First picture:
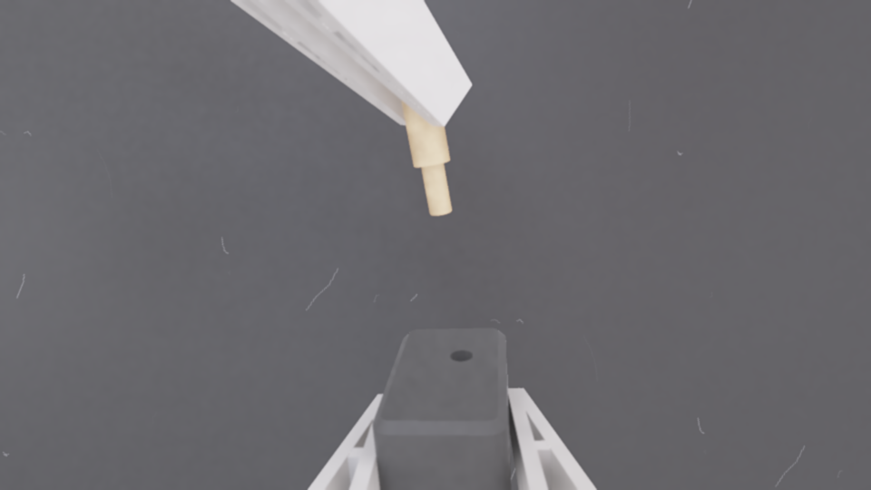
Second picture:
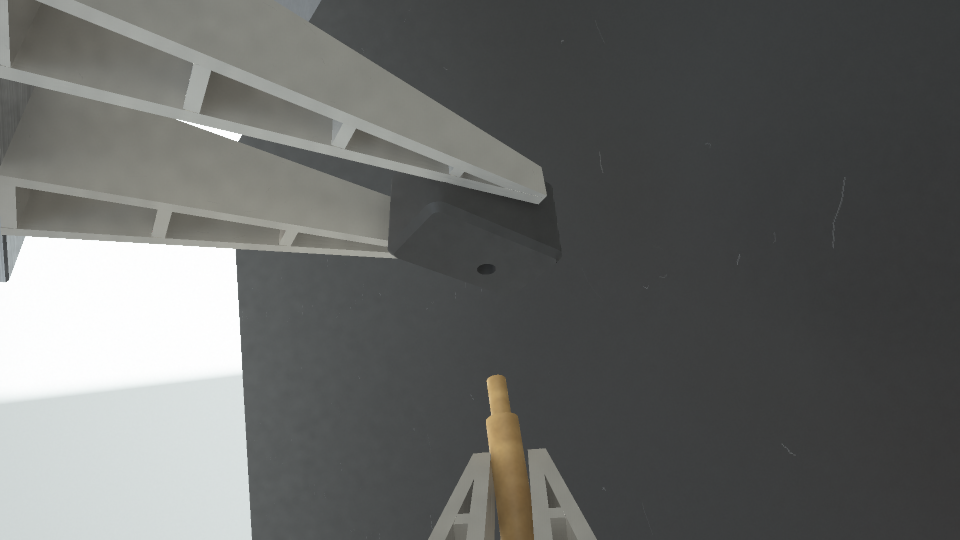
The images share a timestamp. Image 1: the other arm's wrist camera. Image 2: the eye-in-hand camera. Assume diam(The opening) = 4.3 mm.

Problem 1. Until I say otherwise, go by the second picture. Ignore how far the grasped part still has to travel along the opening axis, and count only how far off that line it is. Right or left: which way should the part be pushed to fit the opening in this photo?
It should be pushed to the left.

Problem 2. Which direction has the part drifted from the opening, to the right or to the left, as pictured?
It has drifted to the right.

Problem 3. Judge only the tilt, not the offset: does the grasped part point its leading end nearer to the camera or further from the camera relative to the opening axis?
further

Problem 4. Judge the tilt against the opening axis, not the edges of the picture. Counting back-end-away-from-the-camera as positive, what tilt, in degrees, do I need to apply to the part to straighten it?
5 degrees

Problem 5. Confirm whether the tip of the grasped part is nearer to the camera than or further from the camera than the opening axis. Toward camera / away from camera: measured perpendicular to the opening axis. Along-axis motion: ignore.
nearer

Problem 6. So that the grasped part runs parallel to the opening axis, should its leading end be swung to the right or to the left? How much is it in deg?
right, 4°

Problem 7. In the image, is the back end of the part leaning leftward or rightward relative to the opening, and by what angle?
Rightward, 4°

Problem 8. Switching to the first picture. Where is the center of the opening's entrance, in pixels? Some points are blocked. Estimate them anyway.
(461, 355)

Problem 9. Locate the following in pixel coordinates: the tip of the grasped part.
(441, 212)

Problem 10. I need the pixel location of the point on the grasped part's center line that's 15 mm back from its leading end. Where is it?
(424, 124)

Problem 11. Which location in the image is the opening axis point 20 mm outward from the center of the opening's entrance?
(454, 253)

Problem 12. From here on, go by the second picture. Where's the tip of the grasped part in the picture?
(496, 379)

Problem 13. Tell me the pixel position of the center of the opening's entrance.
(486, 269)

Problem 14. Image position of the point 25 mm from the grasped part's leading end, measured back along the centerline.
(514, 508)

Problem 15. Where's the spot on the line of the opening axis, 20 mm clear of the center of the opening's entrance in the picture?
(490, 349)

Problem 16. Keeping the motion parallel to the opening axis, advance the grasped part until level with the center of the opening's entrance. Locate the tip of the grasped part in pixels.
(489, 264)

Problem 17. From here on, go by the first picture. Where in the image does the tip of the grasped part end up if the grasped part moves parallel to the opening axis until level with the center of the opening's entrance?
(451, 357)
